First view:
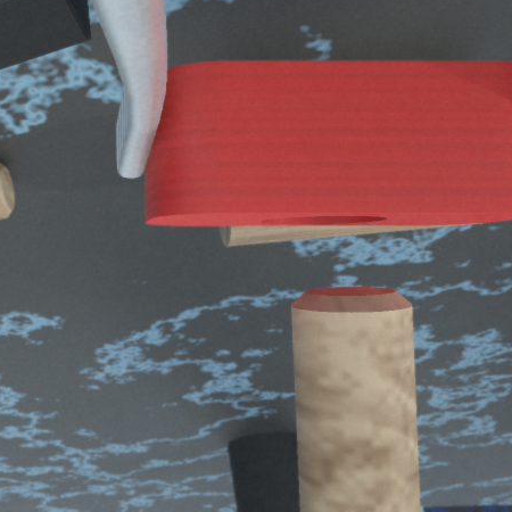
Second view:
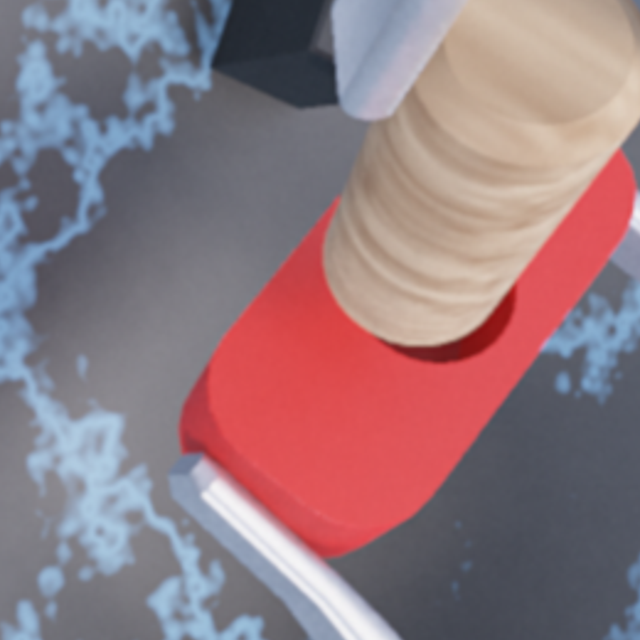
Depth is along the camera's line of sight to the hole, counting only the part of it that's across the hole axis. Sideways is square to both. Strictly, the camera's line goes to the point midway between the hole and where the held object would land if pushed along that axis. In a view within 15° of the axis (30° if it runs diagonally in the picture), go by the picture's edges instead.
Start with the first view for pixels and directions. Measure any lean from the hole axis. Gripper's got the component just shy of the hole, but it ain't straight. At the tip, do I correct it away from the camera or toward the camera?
Away
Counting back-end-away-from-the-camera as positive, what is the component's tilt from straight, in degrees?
5 degrees
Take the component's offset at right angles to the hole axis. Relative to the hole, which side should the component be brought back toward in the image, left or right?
Left
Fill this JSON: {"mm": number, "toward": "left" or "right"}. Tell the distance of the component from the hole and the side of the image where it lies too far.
{"mm": 3, "toward": "right"}
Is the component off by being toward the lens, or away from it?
Away from the lens, 4 mm.
